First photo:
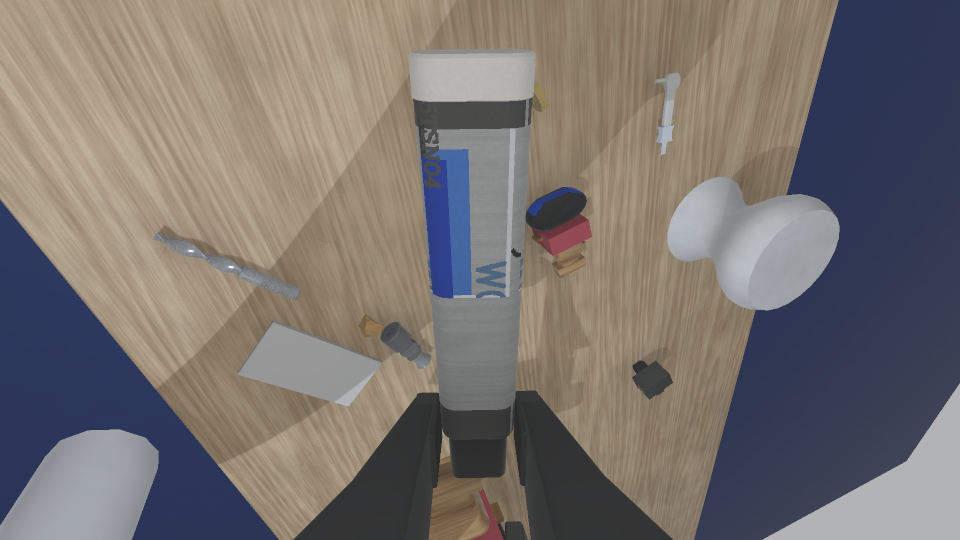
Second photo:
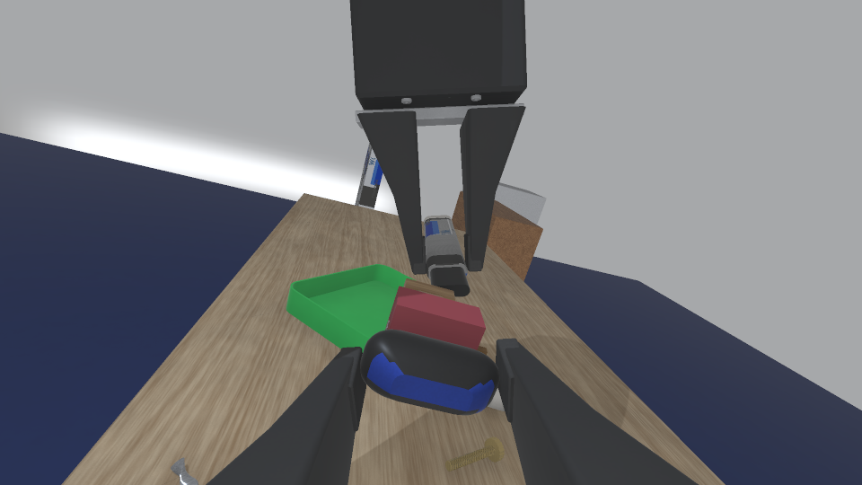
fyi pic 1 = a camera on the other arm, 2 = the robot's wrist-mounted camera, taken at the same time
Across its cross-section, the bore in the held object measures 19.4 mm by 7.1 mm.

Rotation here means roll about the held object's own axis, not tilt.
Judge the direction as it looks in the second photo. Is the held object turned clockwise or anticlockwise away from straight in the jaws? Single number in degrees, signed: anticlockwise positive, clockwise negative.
-20
